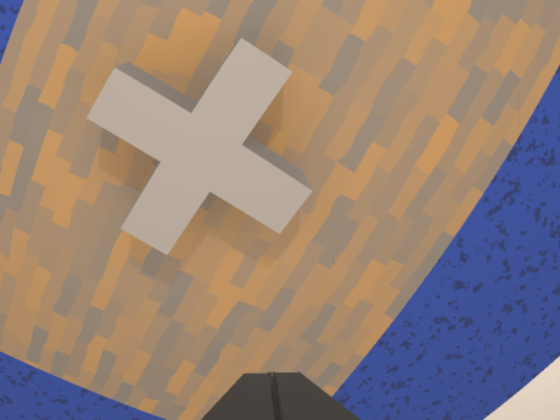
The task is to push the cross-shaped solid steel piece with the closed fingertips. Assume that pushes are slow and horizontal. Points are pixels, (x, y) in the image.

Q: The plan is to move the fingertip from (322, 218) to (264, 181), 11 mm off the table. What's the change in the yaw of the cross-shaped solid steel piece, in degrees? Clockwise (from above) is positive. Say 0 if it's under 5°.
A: 0
